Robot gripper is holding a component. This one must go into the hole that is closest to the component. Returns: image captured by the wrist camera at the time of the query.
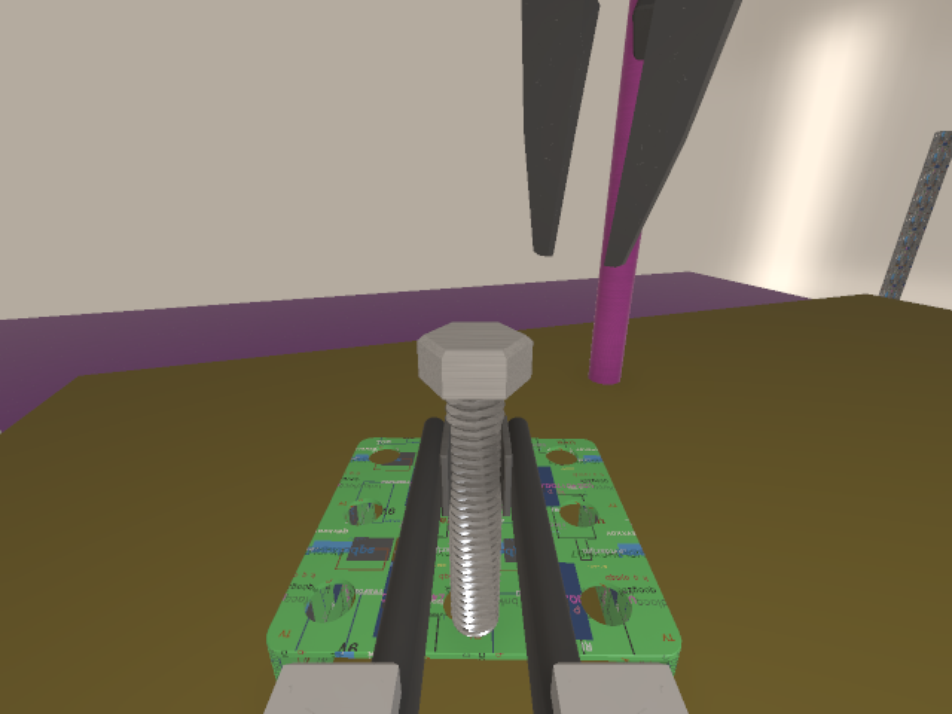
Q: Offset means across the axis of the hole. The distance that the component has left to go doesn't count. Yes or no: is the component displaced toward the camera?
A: Yes
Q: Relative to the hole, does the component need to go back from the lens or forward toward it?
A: Back from the lens, 7 mm.
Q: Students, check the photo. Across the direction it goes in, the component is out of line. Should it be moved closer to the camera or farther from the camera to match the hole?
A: Farther
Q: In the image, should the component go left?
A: Yes
